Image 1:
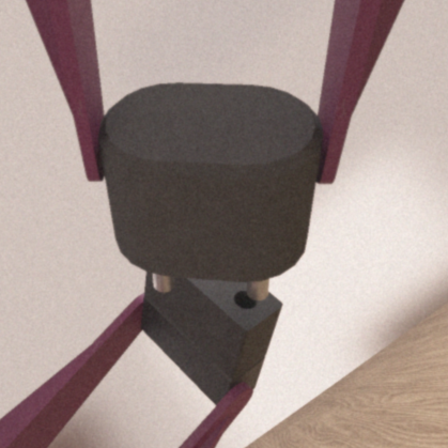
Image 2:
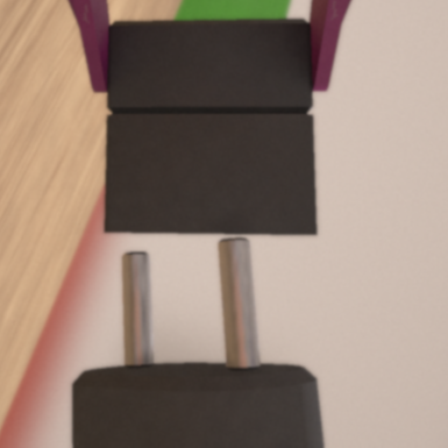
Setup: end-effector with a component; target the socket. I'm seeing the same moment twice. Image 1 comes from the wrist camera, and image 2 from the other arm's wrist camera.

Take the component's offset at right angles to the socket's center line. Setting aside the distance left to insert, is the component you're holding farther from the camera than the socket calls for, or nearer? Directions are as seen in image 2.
Nearer

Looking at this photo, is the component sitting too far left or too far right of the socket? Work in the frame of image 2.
It's sitting too far left.

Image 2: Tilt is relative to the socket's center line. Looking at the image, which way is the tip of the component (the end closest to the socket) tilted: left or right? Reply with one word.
left

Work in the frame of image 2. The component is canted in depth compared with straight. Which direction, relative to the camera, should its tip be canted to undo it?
Toward the camera

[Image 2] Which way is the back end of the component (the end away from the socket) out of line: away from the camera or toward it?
Toward it

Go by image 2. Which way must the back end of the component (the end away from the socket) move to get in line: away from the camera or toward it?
Away from the camera
